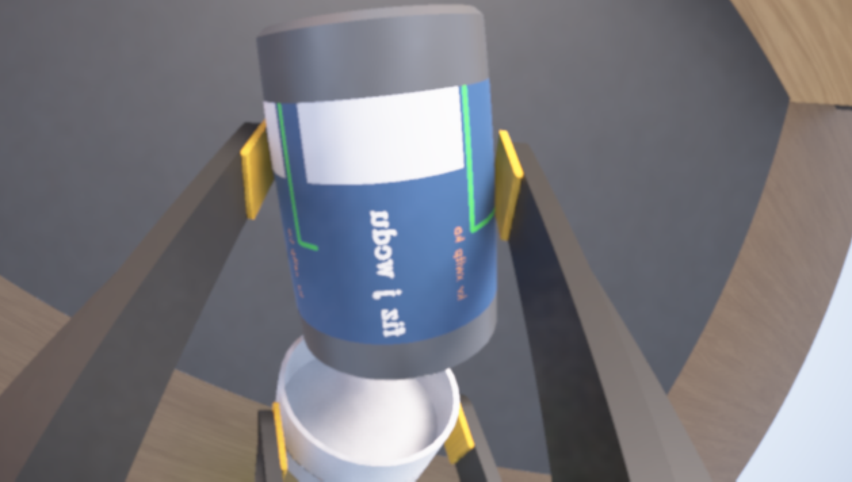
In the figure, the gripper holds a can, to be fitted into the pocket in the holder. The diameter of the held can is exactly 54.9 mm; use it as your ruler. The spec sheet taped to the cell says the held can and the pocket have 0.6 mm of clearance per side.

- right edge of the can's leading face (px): (488, 326)
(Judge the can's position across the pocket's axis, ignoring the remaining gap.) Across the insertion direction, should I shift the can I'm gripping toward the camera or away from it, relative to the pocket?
I should shift it toward the camera.
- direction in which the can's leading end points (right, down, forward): [0.10, 0.97, 0.22]
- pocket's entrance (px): (371, 385)
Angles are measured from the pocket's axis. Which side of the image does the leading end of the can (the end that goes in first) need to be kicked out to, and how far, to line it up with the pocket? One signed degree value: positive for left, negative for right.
22°
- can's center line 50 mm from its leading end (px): (382, 155)
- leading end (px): (399, 325)
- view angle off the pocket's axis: 37°
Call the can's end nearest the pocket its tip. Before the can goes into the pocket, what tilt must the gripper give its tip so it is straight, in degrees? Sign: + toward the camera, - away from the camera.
-10°
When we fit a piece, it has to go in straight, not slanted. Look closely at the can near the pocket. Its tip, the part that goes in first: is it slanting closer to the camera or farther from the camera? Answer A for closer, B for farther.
A
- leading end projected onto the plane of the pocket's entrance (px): (377, 381)
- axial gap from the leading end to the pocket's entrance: 28.9 mm
